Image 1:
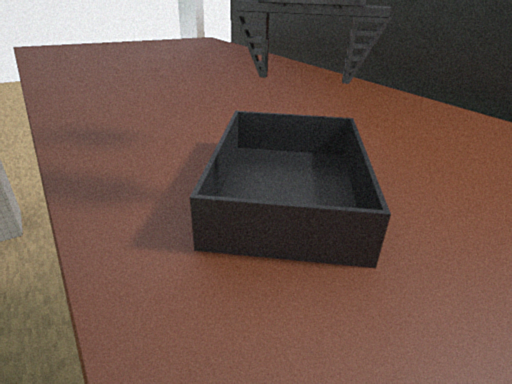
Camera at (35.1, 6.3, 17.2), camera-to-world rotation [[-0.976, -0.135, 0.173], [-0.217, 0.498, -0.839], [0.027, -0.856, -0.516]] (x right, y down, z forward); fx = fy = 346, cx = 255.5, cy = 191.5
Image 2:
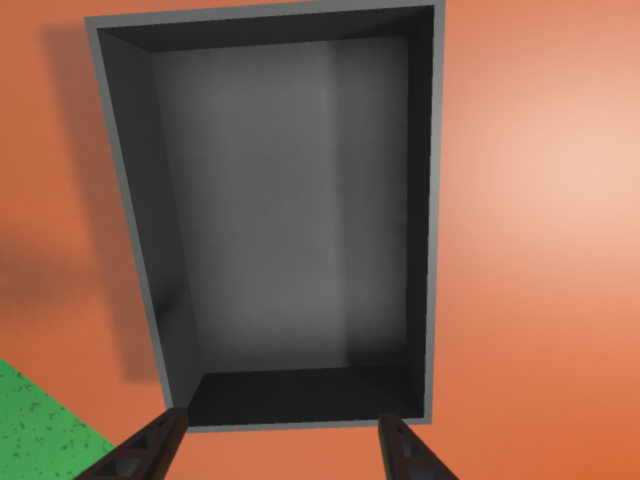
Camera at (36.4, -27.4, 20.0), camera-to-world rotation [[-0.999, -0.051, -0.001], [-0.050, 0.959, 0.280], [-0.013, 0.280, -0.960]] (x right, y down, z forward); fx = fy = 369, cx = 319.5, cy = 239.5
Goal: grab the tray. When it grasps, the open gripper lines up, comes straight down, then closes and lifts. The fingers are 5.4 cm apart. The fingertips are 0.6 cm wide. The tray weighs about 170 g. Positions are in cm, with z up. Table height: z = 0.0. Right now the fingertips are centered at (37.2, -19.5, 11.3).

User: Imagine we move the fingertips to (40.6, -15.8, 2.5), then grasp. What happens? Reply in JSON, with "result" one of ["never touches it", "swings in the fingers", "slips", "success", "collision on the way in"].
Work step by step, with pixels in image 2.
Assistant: Open fingertips: (186, 348) and (285, 351)
Their height above the table: 2.5 cm
Way in: a finger hits the tray at (166, 368).
Answer: {"result": "collision on the way in"}

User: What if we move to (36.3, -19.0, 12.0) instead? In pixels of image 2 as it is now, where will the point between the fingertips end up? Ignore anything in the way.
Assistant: (310, 455)

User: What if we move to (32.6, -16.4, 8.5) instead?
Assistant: (409, 436)

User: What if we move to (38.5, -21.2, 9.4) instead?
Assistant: (248, 327)

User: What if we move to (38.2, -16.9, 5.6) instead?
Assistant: (273, 370)

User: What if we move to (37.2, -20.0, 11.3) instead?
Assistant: (283, 406)

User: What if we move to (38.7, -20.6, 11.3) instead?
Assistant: (228, 383)
